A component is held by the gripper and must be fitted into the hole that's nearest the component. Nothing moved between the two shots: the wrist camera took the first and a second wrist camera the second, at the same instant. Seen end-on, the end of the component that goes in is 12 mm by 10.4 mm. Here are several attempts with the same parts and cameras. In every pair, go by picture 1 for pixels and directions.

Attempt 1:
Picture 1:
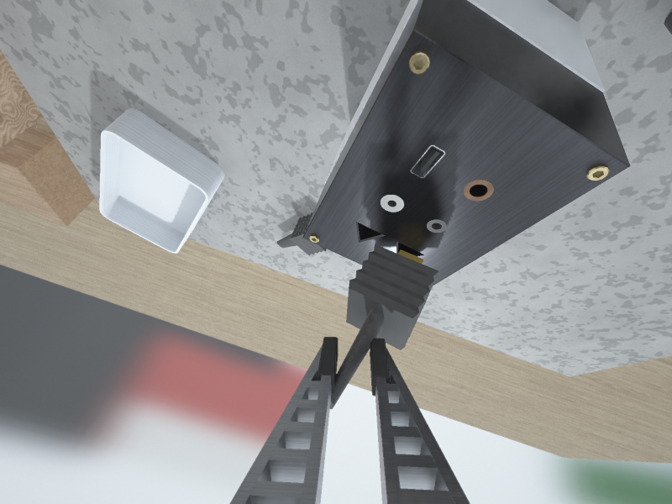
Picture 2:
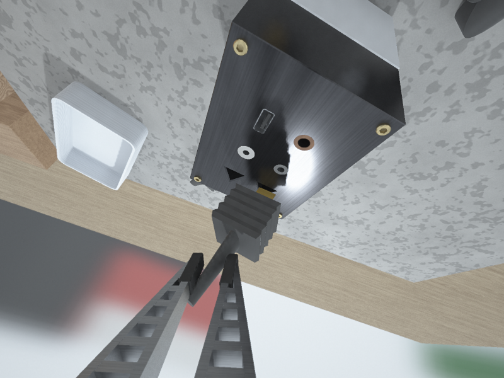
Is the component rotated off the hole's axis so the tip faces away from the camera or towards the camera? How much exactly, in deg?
away, 7.4°
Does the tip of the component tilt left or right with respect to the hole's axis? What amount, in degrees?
right, 14.6°
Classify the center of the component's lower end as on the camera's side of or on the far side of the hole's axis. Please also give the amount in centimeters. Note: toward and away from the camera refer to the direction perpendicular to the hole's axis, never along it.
far side, 0.12 cm

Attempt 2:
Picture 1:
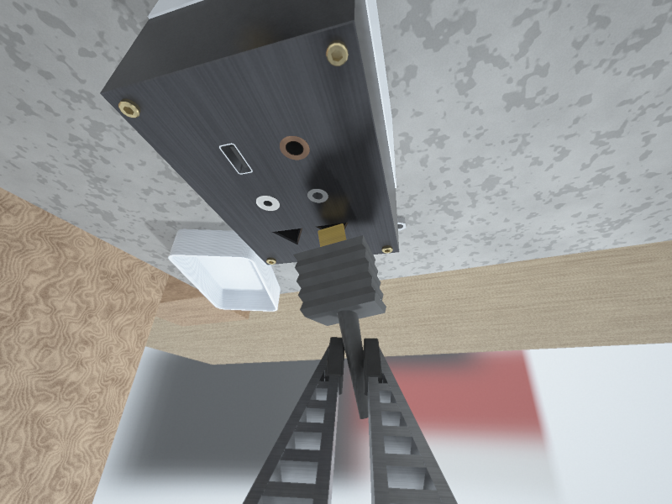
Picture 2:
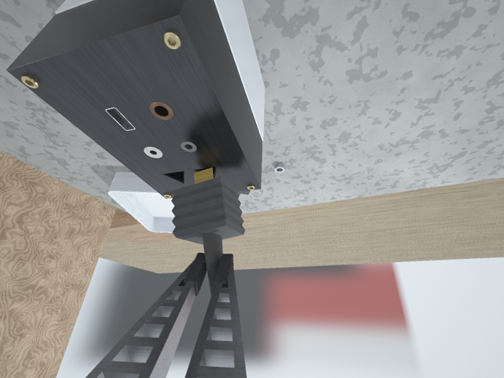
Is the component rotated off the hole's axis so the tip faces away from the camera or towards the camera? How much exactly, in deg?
towards, 6.5°
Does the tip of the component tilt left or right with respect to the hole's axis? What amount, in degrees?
left, 12.2°
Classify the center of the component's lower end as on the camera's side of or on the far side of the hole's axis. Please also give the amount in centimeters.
camera's side, 0.29 cm
